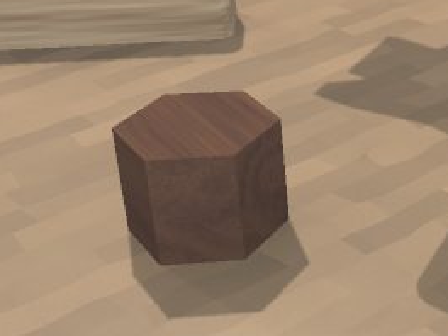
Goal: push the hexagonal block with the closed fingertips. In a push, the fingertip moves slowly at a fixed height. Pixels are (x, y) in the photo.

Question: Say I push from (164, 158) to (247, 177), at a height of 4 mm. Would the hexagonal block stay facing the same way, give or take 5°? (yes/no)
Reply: no
